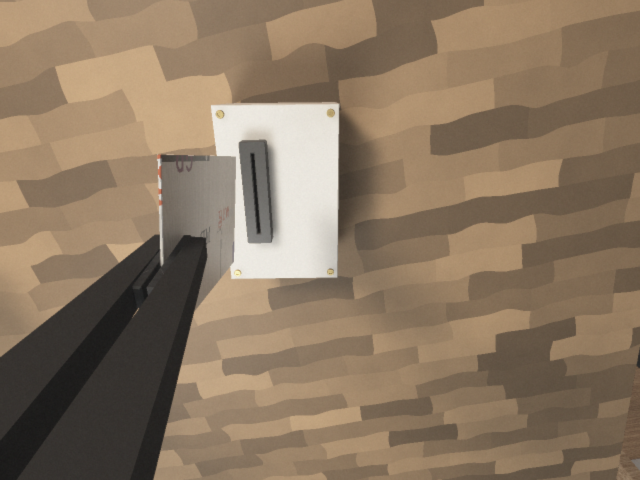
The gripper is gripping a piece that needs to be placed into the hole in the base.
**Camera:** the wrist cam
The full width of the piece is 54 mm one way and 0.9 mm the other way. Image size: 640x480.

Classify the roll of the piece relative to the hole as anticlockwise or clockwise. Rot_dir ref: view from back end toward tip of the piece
Clockwise
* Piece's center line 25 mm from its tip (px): [221, 219]

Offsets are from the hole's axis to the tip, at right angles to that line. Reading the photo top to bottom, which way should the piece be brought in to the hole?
Toward the bottom

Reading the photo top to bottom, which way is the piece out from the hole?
Toward the top
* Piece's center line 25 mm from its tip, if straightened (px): [221, 227]
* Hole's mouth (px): [255, 195]
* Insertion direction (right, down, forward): [-0.01, -0.38, 0.92]
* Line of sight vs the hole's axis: 18°
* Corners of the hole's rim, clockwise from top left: [250, 154], [254, 154], [260, 233], [257, 233]

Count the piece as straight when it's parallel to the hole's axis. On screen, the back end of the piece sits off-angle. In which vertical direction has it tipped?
Up
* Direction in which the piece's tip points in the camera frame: [-0.01, -0.23, 0.97]
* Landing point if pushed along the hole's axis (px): [253, 183]
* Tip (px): [234, 210]
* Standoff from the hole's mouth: 59.4 mm
